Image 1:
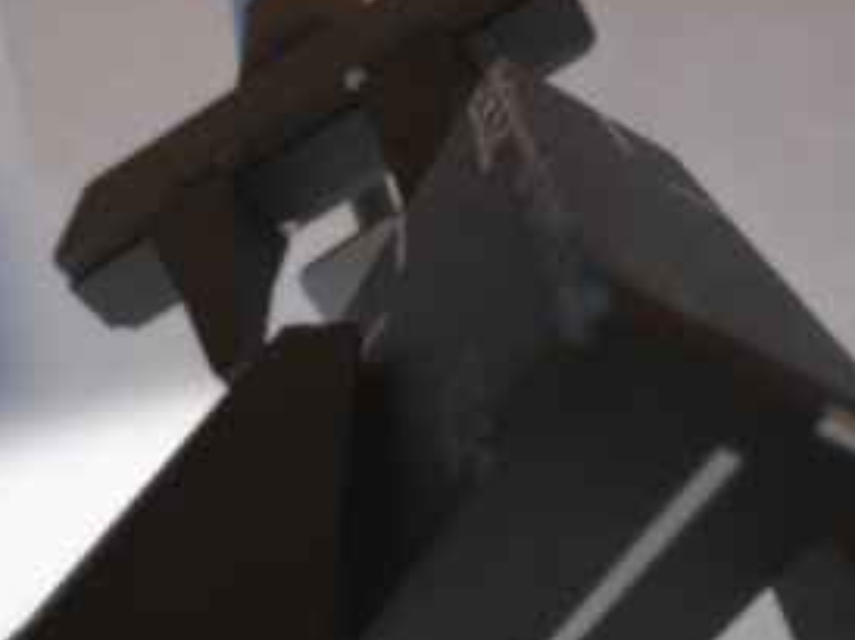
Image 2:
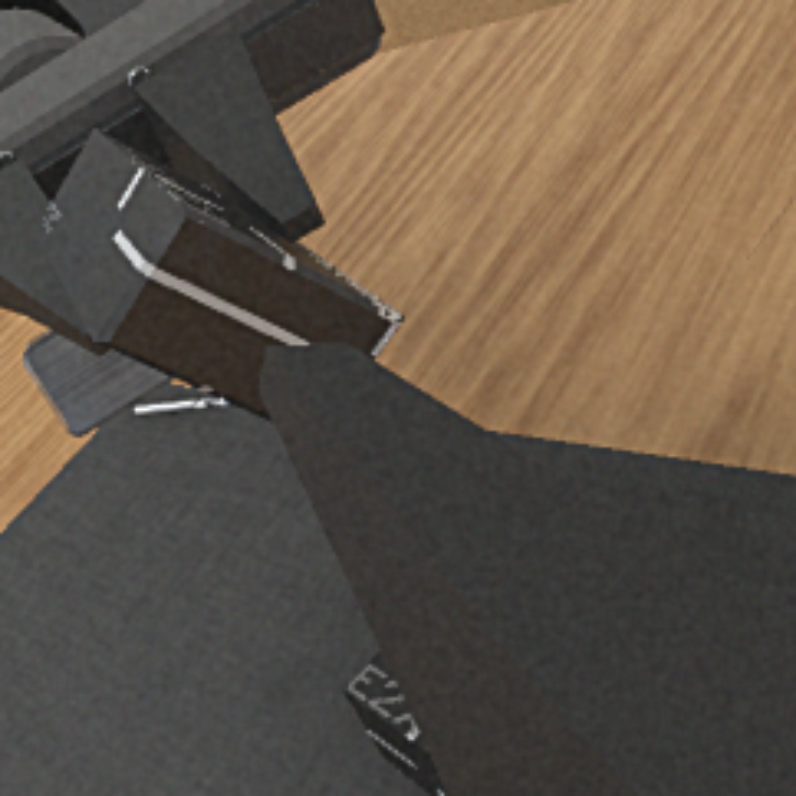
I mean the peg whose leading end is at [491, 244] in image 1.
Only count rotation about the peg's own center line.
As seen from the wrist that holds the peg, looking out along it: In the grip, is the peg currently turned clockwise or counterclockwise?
clockwise
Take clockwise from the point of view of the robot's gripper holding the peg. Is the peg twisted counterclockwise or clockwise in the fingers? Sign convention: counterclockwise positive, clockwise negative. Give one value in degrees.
-30.8
